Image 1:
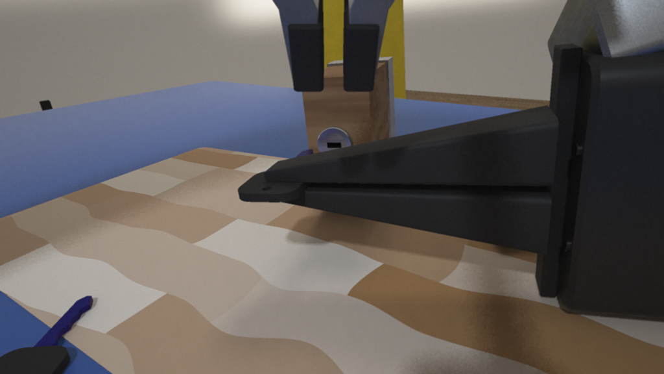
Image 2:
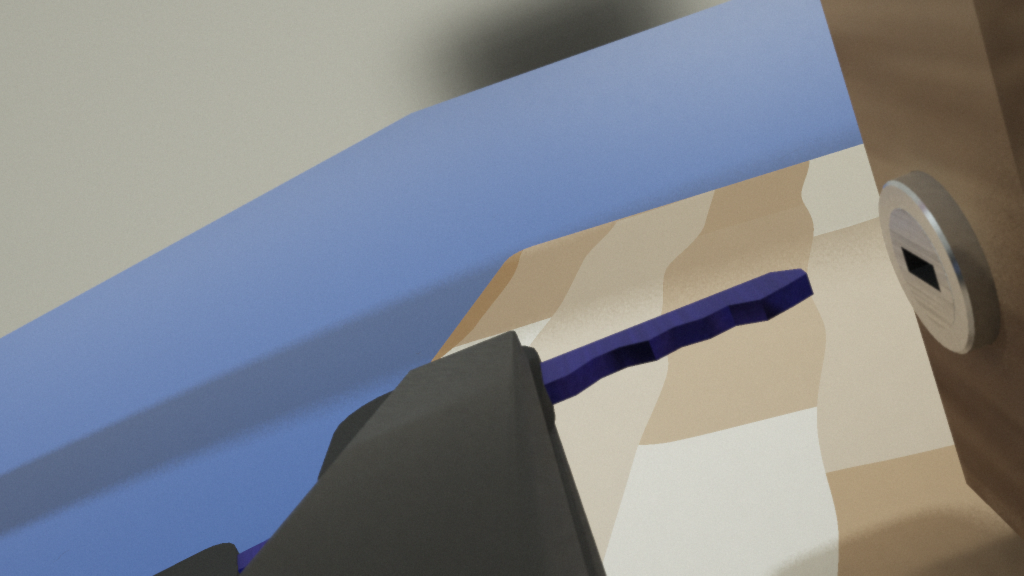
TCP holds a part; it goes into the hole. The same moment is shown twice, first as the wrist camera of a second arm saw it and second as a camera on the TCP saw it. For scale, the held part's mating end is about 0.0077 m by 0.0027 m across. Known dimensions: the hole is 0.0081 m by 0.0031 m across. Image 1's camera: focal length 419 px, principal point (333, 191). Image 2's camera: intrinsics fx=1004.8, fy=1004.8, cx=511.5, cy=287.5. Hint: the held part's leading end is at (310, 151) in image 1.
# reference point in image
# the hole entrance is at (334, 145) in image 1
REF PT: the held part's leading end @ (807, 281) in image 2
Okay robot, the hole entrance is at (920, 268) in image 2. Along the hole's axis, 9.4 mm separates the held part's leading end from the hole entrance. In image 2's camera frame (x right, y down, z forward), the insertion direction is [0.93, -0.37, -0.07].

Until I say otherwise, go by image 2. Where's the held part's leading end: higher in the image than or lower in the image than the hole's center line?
Higher

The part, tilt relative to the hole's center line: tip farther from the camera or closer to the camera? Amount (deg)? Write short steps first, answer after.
Tip at (807, 281)
30 mm back along its center line: (566, 375)
If it were straight, that would be at (566, 375)
The difference has a component of 0.0 px farther from the camera
At about 0.48 px/mm, that's 0.0 / 0.48 = 0.0 mm
Its tail end leans asin(0.0 / 30) = 0° that way
Answer: 0 degrees

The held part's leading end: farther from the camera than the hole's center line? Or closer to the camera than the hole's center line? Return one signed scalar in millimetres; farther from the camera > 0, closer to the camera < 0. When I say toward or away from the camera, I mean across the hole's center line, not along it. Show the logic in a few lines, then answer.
Image 2: tip at (807, 281), hole at (920, 268)
Image 1: tip at (310, 151), hole at (334, 145)
Let g be the gap along the axis, d the offset away from image 2's camera, and s the offset downward in image 2
s ≈ -3.2 mm
In image 2 it looks 11.8 mm out along the axis: 0.96 g + 0.29 d = 11.8
In image 1 it looks 11.1 mm out along the axis: 0.4 g + 0.85 d + 0.33 s = 11.1
Solving: g = 9.3 mm, d = 9.9 mm
Answer: +9.9
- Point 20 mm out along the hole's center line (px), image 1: (322, 156)
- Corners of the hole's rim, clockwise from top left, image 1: (326, 142), (341, 142), (341, 147), (327, 148)
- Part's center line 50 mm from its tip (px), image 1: (272, 188)
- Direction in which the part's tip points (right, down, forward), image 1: [0.28, -0.39, 0.88]
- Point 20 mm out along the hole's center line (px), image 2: (741, 337)
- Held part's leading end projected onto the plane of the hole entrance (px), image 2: (884, 251)
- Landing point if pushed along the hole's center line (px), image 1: (316, 146)
